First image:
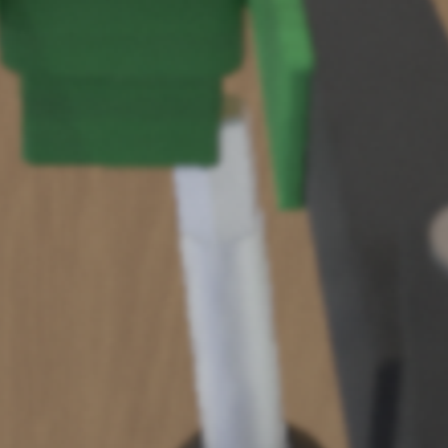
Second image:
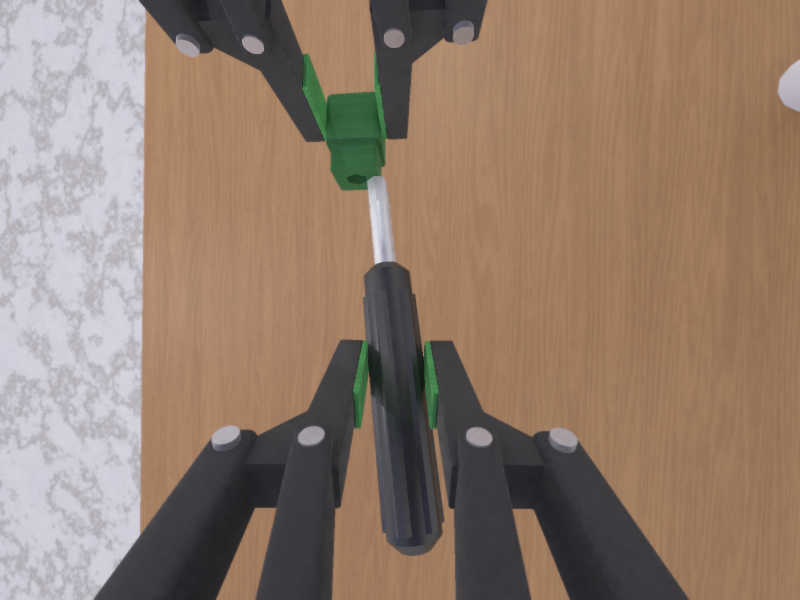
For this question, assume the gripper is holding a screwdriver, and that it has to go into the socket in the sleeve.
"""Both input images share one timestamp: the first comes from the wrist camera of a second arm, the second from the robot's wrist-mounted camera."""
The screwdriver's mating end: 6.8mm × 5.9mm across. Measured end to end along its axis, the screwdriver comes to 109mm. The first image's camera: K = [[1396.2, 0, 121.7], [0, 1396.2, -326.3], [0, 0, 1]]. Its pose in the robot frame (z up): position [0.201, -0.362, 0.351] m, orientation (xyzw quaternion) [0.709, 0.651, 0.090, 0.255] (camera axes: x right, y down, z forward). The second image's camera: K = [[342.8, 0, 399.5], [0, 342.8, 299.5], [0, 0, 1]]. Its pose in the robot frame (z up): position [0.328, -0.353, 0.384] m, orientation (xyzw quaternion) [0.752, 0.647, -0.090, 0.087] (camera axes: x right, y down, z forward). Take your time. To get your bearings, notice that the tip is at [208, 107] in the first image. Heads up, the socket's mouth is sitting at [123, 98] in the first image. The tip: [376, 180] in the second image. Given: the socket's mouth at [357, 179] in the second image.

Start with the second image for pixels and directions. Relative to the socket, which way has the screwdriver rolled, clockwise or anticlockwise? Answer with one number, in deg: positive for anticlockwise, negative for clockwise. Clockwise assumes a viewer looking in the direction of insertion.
8.7

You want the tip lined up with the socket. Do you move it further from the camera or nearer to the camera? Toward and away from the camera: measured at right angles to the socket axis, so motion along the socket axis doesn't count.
further

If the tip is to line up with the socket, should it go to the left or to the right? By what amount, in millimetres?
left, 6.7 mm

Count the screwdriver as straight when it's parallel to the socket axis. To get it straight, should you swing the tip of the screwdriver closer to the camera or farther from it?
closer

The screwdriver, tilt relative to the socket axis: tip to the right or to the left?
left

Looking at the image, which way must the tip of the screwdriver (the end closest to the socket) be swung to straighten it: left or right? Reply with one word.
right
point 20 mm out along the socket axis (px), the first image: [123, 291]
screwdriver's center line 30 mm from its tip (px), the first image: [243, 428]
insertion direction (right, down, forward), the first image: [0.00, -0.93, -0.36]
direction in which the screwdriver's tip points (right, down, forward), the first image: [-0.11, -0.97, -0.21]
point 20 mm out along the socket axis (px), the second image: [356, 235]
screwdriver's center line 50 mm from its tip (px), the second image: [391, 322]
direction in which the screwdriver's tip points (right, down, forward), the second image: [-0.11, -0.95, 0.28]
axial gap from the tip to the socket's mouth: 0.7 mm
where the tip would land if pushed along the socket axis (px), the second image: [376, 178]
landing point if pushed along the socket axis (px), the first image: [208, 99]

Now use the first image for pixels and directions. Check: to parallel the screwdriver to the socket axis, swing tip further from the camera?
no

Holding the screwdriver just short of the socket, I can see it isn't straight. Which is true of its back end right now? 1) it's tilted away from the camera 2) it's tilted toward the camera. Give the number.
2
